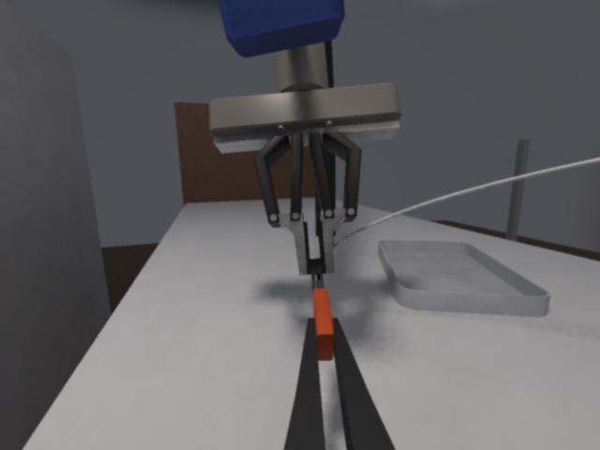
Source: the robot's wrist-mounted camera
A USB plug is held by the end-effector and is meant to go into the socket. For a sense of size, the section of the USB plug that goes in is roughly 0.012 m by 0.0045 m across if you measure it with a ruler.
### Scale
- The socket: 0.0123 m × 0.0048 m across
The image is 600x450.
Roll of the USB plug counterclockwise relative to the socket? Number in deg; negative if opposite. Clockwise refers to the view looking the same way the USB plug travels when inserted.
-5
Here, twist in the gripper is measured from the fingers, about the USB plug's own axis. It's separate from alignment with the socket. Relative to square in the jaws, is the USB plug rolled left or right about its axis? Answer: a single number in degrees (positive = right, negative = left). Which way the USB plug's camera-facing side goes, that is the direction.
0
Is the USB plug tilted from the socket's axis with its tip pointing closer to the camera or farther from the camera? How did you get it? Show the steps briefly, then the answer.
If it were straight, the USB plug would be seen about 27° from end-on
It's seen about 33° from end-on
Its back end leans 33 - 27 = 6° farther from the camera, so its tip points closer to the camera
=> closer
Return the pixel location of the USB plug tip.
[318, 289]
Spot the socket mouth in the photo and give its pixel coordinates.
[317, 282]
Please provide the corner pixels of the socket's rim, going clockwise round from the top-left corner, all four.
[313, 273], [320, 273], [322, 290], [314, 291]
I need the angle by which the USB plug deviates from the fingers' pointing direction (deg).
0°
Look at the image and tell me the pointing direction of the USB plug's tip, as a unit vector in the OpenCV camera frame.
[0.00, -0.35, 0.94]
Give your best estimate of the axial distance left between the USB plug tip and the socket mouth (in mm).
12.6 mm
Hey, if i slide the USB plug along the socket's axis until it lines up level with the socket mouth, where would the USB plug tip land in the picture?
[317, 279]
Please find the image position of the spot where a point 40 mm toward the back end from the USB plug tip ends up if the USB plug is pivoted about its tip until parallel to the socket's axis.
[323, 328]
